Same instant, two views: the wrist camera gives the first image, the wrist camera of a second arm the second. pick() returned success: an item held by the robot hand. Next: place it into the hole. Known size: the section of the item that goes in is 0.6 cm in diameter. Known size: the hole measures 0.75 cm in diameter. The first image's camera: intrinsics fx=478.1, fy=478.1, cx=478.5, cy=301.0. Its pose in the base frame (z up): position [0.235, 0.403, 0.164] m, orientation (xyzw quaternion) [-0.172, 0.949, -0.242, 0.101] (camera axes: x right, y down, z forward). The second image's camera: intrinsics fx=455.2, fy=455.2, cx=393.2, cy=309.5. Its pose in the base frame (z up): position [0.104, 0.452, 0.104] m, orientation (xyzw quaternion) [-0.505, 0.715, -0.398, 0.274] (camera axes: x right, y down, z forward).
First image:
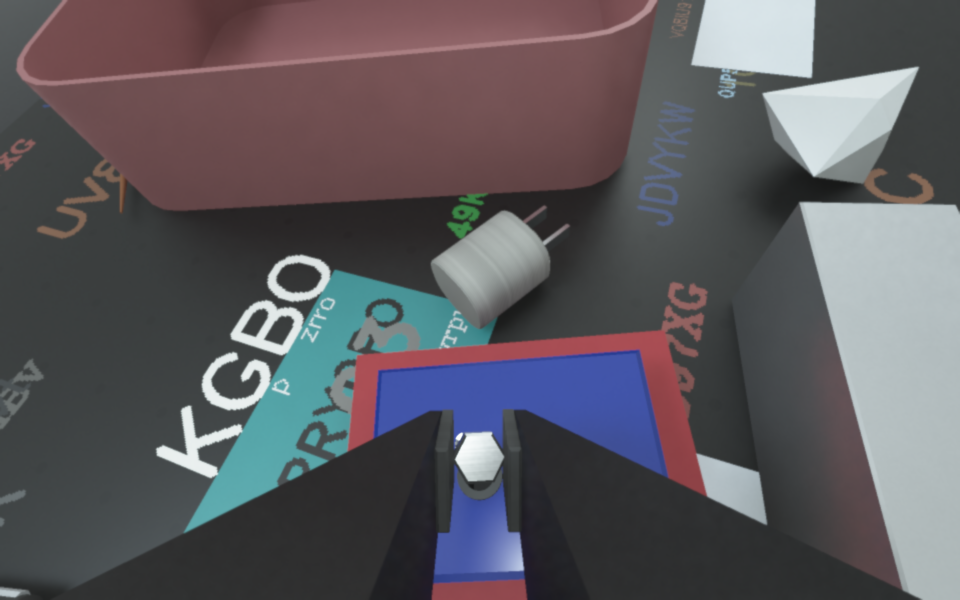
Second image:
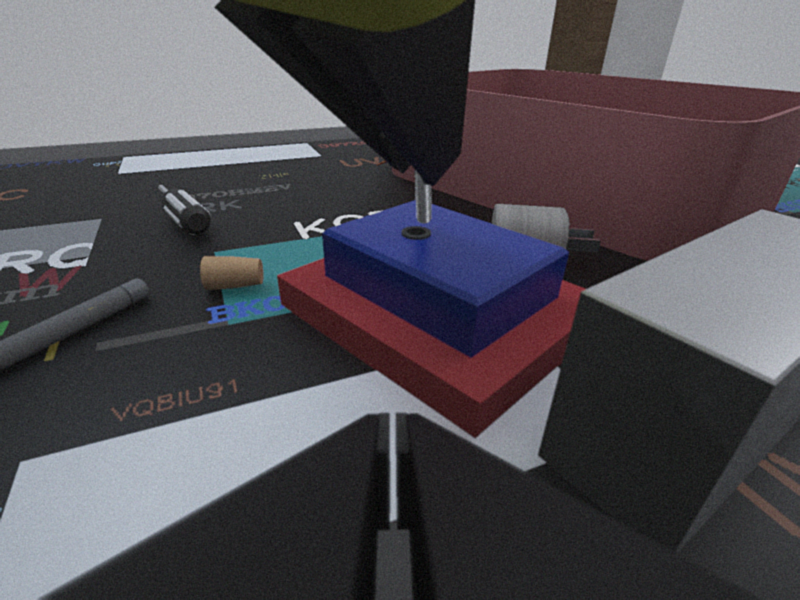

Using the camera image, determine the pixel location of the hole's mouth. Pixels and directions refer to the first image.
(479, 475)

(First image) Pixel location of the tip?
(466, 444)

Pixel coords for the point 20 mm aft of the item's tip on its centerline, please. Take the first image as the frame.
(473, 451)

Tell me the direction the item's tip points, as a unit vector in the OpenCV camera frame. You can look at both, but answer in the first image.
[-0.11, 0.21, 0.97]

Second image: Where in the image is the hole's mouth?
(416, 231)

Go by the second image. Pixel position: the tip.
(424, 218)

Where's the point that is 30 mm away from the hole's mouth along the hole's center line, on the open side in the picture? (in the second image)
(419, 151)

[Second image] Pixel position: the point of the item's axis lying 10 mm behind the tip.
(423, 198)

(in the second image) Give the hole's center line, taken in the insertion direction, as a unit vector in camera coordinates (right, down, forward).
[-0.01, 0.85, 0.53]

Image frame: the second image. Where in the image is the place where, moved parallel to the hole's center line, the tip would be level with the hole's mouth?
(423, 224)

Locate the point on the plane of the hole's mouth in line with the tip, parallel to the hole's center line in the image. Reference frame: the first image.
(467, 446)

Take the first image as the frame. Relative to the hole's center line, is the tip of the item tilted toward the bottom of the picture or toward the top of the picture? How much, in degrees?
18 degrees up

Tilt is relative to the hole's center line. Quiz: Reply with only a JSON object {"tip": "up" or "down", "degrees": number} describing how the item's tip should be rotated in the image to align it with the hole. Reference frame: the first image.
{"tip": "down", "degrees": 18}

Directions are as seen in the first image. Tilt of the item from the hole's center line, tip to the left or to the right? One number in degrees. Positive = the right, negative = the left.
-12

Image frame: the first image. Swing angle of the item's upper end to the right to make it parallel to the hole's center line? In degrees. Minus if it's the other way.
-12

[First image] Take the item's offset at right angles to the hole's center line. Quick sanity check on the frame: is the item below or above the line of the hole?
Above

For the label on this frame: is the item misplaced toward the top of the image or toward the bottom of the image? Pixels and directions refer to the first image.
Top
